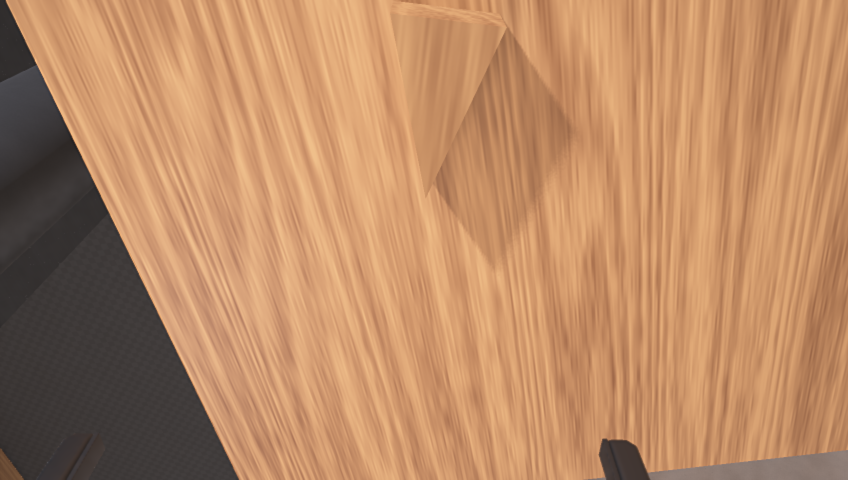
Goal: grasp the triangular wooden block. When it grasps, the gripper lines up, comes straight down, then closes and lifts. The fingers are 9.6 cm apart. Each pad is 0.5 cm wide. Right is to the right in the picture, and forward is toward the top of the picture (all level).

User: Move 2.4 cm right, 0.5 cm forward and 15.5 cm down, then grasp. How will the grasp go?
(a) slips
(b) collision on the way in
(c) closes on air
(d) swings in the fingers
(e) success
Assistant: e
